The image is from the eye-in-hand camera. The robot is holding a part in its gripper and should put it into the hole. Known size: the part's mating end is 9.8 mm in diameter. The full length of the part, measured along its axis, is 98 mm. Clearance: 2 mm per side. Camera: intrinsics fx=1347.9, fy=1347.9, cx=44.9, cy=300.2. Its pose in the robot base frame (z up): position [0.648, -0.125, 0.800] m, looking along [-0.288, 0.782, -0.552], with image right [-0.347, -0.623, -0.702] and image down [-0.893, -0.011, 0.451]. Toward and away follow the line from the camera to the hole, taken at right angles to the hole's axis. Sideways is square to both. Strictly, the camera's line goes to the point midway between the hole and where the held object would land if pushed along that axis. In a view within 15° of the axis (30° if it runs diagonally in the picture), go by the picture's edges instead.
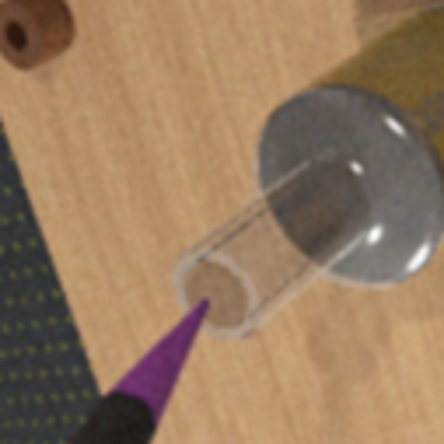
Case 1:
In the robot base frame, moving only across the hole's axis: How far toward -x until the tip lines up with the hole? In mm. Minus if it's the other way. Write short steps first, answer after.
Move toward the bottom of the picture ≈ -0.1 mm, along [-0.89, -0.46, -0.04]
Move away from the viewer ≈ 0.1 mm, along [-0.46, 0.88, 0.09]
x: -0.1 × -0.89 + 0.1 × -0.46 = 0.0 mm
So: 0.0
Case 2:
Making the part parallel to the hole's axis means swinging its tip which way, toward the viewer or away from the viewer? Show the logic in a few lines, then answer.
If it were straight, the part would be seen about 46° from end-on
It's seen about 33° from end-on
Its back end leans 46 - 33 = 13° toward the viewer, so its tip points away from the viewer
So: toward
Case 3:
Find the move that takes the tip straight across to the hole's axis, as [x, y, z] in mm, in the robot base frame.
[0.0, 0.1, 0.0]
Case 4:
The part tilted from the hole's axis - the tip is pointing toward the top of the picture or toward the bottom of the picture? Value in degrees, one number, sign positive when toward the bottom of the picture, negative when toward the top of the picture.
-9
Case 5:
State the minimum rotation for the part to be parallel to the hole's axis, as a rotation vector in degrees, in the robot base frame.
[-17, 2, 0]
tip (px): [204, 303]
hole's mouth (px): [215, 294]
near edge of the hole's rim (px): [237, 277]
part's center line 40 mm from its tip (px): [123, 423]
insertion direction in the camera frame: [0.64, -0.45, 0.63]
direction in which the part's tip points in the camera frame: [0.40, -0.45, 0.80]
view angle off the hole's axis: 45°
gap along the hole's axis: 3.4 mm
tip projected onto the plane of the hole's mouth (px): [215, 294]
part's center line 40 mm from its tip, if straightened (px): [60, 418]
